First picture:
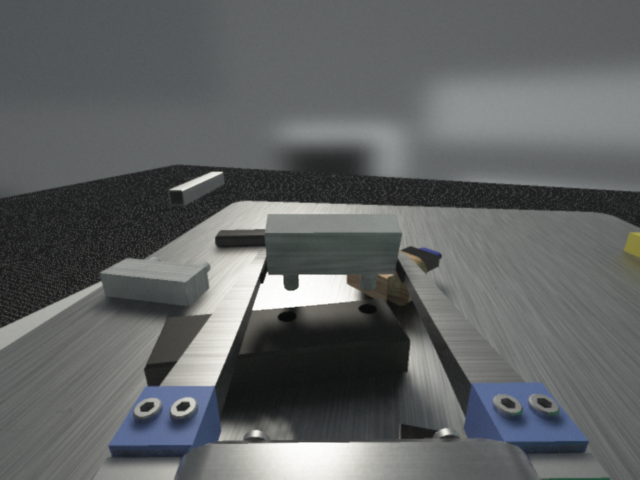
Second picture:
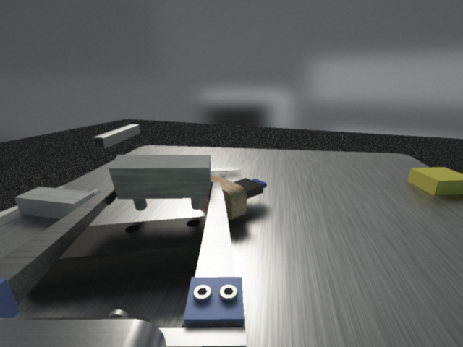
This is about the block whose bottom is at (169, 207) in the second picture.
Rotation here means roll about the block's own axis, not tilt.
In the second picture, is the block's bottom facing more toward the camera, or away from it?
away

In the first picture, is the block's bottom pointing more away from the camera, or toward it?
away

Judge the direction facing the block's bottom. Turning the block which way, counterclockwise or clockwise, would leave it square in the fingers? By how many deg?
counterclockwise, 1.8 degrees
